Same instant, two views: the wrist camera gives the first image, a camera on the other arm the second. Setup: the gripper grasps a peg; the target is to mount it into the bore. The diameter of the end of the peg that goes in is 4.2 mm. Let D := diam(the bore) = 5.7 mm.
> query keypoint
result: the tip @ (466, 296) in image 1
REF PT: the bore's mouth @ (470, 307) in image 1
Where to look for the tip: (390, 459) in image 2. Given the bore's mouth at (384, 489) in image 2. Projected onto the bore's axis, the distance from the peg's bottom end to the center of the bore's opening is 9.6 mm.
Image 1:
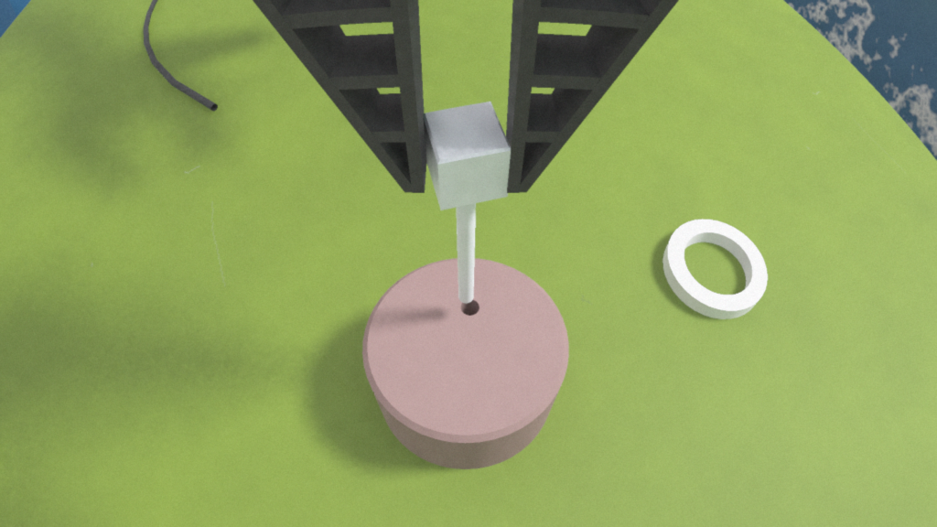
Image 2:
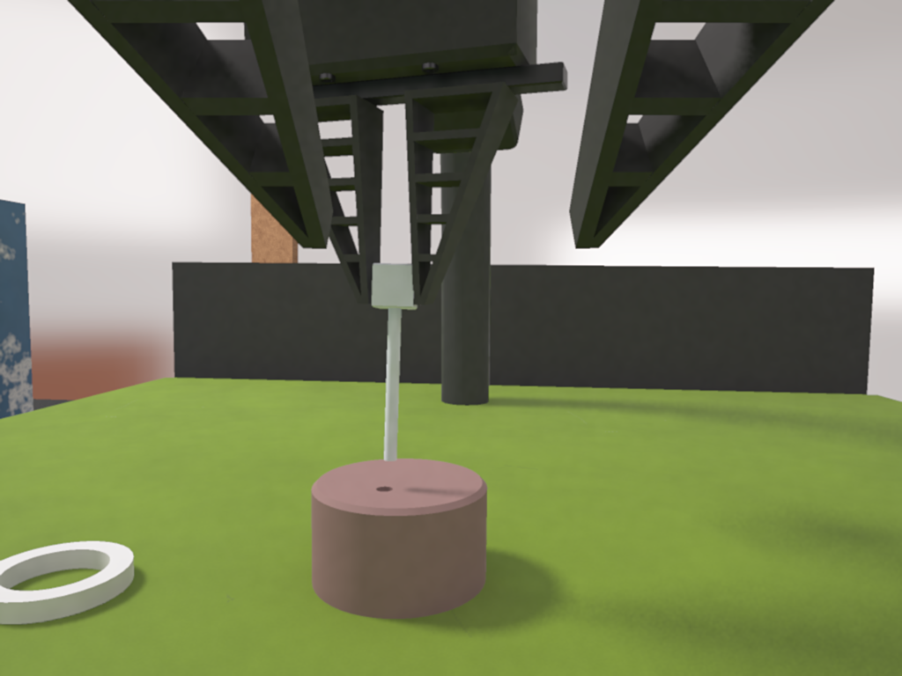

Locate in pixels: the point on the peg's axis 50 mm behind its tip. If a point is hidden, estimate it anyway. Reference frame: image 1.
(465, 183)

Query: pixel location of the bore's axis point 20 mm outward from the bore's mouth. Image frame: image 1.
(470, 270)

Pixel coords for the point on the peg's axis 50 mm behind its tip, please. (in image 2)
(394, 311)

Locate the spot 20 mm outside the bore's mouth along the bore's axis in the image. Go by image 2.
(384, 430)

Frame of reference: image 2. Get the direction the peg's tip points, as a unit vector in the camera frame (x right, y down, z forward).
[-0.03, 1.00, 0.01]

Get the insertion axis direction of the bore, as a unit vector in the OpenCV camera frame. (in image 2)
[-0.01, 1.00, 0.07]

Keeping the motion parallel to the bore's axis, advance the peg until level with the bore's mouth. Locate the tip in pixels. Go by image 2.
(390, 487)

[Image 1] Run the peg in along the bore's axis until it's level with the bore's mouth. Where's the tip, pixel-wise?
(466, 313)

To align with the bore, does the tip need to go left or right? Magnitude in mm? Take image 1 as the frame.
Right, 1.2 mm

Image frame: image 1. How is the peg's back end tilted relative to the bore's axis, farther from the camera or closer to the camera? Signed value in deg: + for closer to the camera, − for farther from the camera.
+4

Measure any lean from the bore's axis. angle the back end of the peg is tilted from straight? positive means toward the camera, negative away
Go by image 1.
+4°

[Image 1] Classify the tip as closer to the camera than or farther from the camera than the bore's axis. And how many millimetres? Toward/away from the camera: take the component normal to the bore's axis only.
Closer, 2.0 mm

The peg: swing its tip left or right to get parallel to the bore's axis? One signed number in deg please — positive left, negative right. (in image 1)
0

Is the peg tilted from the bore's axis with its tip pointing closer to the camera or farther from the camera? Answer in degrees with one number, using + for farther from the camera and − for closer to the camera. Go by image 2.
-3

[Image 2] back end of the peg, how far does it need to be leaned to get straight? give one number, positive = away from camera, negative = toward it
-3°
